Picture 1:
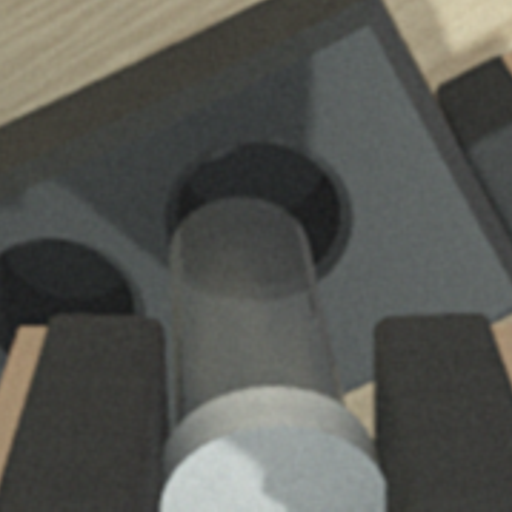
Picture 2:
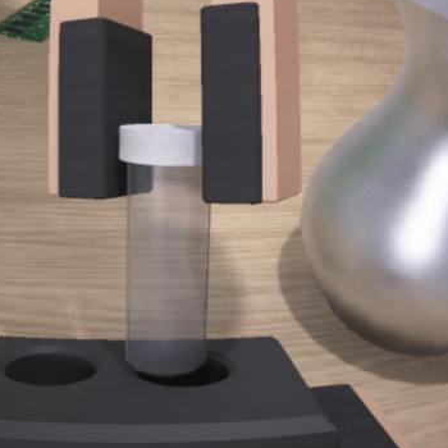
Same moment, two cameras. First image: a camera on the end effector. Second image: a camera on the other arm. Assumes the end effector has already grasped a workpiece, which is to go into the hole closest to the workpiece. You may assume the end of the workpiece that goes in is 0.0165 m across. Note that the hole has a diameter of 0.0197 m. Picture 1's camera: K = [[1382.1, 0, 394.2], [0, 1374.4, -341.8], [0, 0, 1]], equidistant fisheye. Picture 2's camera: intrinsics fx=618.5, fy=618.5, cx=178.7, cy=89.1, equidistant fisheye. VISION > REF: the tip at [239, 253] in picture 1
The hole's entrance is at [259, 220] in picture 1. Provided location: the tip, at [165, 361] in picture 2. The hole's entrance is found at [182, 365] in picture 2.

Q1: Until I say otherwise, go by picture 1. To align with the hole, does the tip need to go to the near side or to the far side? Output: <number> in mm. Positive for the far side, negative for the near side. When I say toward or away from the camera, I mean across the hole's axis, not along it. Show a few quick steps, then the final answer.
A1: Picture 1: tip at [239, 253], hole at [259, 220]
Picture 2: tip at [165, 361], hole at [182, 365]
Let g be the gap along the axis, d the offset away from picture 1's camera, and s the offset to the right in picture 1
s ≈ -2.6 mm
In picture 1 it looks 3.8 mm out along the axis: 0.43 g + 0.9 d + 0.02 s = 3.8
In picture 2 it looks 0.9 mm out along the axis: 0.92 g - 0.37 d - 0.14 s = 0.9
Solving: g = 1.9 mm, d = 3.4 mm
Final answer: -3.4
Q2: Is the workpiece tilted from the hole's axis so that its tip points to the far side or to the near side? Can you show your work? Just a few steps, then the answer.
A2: If it were straight, the workpiece would be seen about 27° from end-on
It's seen about 29° from end-on
Its back end leans 29 - 27 = 2° to the far side, so its tip points to the near side
Final answer: near side
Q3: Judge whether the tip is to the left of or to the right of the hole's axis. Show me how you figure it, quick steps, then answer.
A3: Tip at [239, 253], hole at [259, 220]
Gap along the axis ≈ 2.0 mm
Pushed straight in, it lands at [238, 246]
Its miss has a component of 22.2 px left
Scale that way ≈ 8.38 px/mm
Offset = 22.2 / 8.38 = 2.6 mm
Final answer: left
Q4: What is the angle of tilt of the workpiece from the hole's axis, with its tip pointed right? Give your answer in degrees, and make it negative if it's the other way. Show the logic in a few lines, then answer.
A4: Tip at [239, 253]
30 mm back along its center line: [258, 393]
If it were straight, that would be at [246, 383]
The difference has a component of 10.6 px right
At about 10.13 px/mm, that's 10.6 / 10.13 = 1.0 mm
Its back end leans asin(1.0 / 30) = 2° that way, so its tip points left
Final answer: -2
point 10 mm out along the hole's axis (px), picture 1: [262, 257]
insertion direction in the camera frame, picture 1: [-0.13, -0.03, 0.99]
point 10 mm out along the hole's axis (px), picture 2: [183, 322]
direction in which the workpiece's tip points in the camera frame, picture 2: [-0.03, 1.00, 0.01]
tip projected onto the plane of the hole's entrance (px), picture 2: [165, 369]
